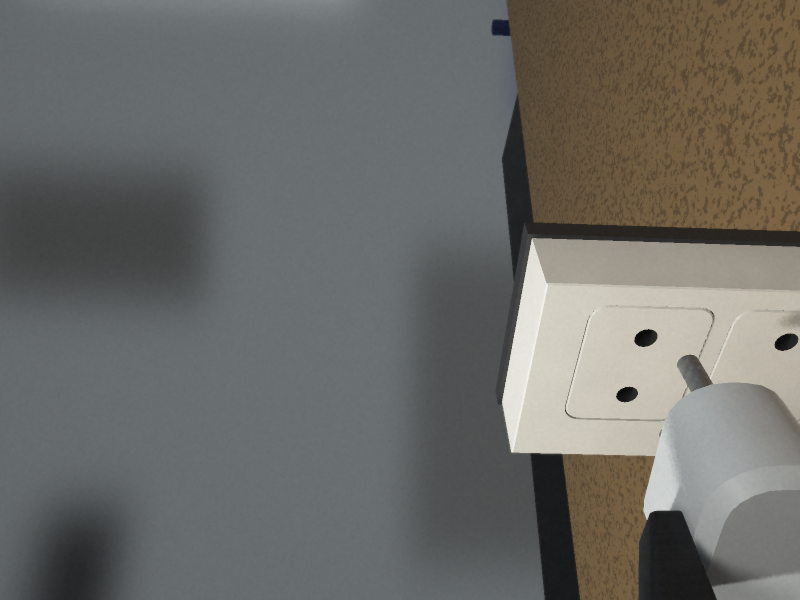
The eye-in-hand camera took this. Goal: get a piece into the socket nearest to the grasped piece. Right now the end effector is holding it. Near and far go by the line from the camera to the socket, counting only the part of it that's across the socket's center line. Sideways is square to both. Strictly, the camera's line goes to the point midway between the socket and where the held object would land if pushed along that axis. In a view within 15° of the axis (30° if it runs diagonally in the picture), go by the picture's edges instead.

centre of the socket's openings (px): (636, 367)
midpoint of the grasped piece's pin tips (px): (677, 398)
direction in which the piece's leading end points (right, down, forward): [0.04, -0.51, 0.86]
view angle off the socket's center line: 45.5°
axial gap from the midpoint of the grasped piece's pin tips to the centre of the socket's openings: 23.3 mm
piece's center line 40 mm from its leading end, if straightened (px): (760, 570)
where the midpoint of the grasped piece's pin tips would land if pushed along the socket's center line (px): (644, 329)
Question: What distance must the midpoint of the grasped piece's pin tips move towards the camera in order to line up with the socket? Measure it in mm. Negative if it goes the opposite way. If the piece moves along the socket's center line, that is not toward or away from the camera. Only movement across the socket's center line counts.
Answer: -10.8
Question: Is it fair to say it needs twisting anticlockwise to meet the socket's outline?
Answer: No
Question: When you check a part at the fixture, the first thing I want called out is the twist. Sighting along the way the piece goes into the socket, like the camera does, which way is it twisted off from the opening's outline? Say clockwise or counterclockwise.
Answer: counterclockwise
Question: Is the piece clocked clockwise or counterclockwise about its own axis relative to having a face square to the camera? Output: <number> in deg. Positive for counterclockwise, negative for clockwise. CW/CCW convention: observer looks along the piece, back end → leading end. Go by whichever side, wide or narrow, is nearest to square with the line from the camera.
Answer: -31.1
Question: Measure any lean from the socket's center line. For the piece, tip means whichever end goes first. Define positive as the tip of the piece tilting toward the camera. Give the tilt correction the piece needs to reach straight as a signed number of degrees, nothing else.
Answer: 6.1
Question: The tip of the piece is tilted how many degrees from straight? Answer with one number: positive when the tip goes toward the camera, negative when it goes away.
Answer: -6.1°
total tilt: 6.1°
